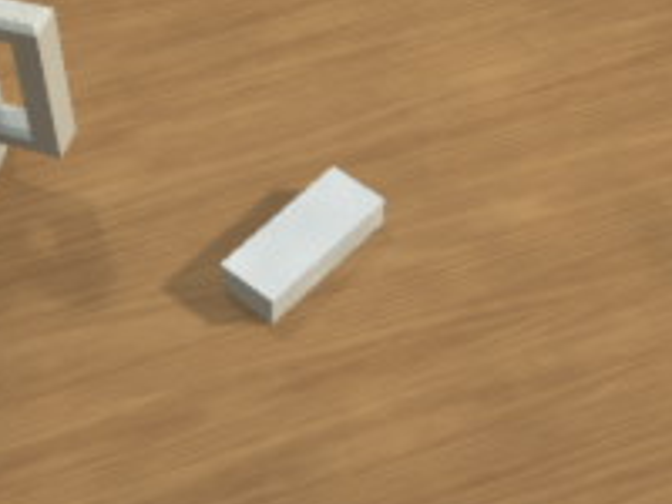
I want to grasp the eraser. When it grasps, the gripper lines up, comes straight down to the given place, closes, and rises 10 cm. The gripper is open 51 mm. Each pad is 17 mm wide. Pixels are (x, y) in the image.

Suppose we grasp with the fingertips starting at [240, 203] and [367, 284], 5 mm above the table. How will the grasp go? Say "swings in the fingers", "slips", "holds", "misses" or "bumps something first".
holds
